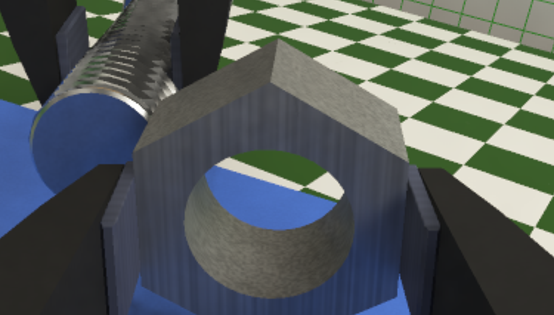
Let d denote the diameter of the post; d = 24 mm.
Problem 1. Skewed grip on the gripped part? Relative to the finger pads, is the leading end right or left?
right
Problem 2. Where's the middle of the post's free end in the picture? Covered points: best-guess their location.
[96, 153]
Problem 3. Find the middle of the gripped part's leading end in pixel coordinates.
[276, 166]
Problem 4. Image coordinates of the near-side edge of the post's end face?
[110, 96]
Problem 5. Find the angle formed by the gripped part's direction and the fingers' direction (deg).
4°
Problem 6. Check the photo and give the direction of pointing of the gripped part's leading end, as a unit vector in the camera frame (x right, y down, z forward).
[0.05, -0.42, 0.91]
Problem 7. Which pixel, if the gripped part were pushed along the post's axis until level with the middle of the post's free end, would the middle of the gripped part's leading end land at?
[277, 160]
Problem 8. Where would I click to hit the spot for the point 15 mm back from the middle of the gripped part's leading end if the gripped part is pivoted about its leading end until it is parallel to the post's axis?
[274, 207]
